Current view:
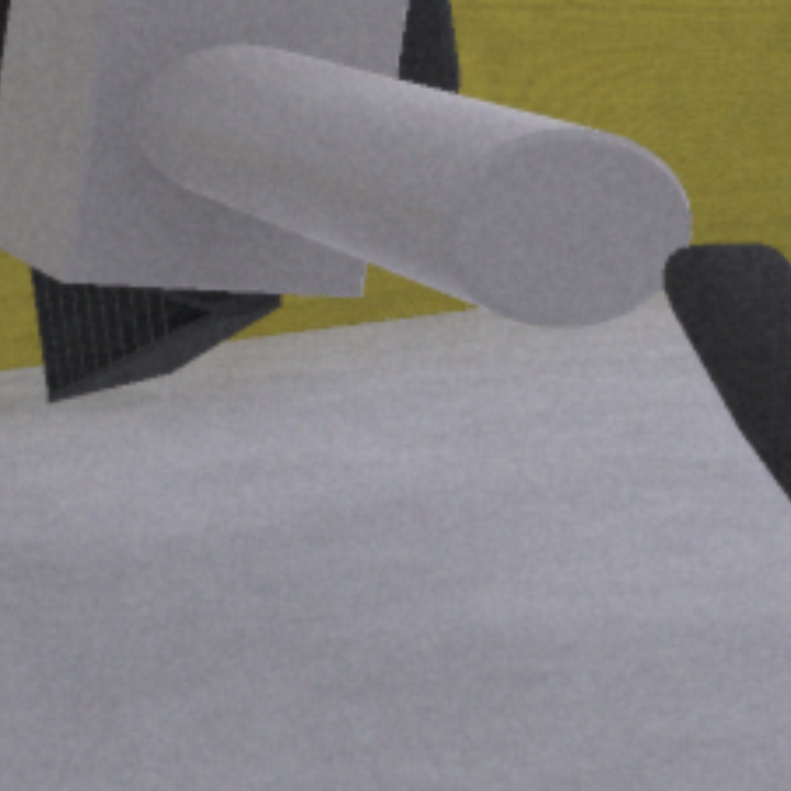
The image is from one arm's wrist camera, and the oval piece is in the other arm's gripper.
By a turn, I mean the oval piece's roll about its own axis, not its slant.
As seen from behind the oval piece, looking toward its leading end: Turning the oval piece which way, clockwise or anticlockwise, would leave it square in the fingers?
Clockwise

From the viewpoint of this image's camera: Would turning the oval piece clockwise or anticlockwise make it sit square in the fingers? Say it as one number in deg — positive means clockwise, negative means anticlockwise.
-16

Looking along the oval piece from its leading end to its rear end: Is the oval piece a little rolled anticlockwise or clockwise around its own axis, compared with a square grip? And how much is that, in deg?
Clockwise, 16°

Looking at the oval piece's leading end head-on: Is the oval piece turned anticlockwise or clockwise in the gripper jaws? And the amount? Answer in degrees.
Clockwise, 16°
